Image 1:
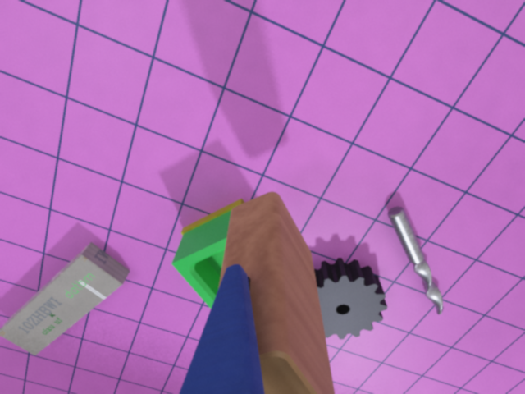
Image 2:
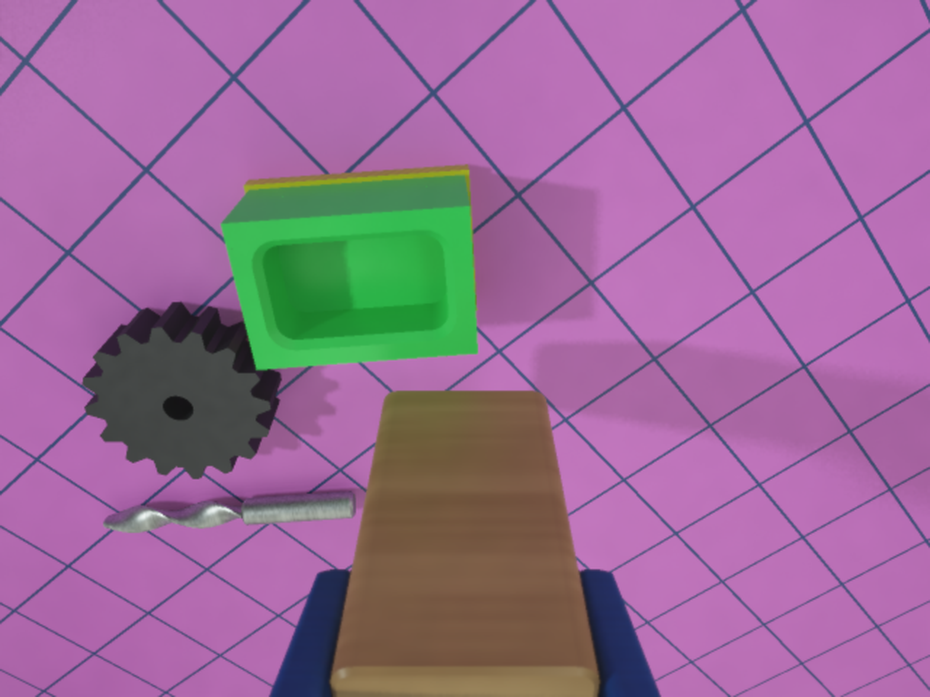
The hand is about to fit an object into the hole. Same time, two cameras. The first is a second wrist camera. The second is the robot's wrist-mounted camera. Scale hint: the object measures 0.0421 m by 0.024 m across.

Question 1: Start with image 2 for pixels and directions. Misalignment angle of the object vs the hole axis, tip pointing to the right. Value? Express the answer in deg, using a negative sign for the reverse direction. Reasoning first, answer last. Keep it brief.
Tip at [464, 426]
50 mm back along its center line: [464, 575]
If it were straight, that would be at [475, 575]
The difference has a component of 10.4 px to the left
At about 4.99 px/mm, that's 10.4 / 4.99 = 2.1 mm
Its tail end leans asin(2.1 / 50) = 2° that way, so its tip points to the right
Final answer: 2
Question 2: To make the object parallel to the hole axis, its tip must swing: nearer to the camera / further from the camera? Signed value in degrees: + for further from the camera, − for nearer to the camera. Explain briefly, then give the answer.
If it were straight, the object would be seen about 36° from end-on
It's seen about 36° from end-on
Its tail end leans 36 - 36 = 0°
Final answer: 0
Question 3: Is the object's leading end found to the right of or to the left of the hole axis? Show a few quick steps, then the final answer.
Tip at [464, 426], hole at [357, 292]
Gap along the axis ≈ 6.4 mm
Pushed straight in, it lands at [464, 412]
Its miss has a component of 112.4 px to the right
Scale that way ≈ 3.87 px/mm
Offset = 112.4 / 3.87 = 29.0 mm
Final answer: right
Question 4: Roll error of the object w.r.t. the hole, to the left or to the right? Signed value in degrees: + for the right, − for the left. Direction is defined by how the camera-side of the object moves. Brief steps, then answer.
Across its tip, its midline runs from [388, 426] to [541, 426]
Matched to the hole, that would run from [389, 430] to [541, 423]
So it's rolled about 3° to the right
Final answer: 3
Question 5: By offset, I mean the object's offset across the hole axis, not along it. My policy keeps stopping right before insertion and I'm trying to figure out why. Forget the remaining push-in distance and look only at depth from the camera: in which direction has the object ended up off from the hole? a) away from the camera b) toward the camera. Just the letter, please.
a
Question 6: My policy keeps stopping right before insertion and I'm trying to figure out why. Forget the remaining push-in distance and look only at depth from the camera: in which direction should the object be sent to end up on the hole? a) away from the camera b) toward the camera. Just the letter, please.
b
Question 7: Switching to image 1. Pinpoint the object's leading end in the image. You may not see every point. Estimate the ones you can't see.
[272, 233]
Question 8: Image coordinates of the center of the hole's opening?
[232, 287]
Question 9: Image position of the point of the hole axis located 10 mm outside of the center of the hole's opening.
[230, 300]
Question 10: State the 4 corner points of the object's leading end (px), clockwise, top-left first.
[230, 209], [275, 190], [311, 255], [270, 270]
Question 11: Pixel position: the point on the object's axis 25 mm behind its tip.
[273, 270]
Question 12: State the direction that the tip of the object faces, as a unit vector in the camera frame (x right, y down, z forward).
[0.01, -0.51, 0.86]
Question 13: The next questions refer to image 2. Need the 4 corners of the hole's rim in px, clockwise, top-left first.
[256, 249], [442, 236], [450, 332], [278, 344]
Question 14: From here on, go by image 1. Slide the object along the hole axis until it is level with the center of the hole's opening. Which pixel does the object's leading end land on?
[272, 225]
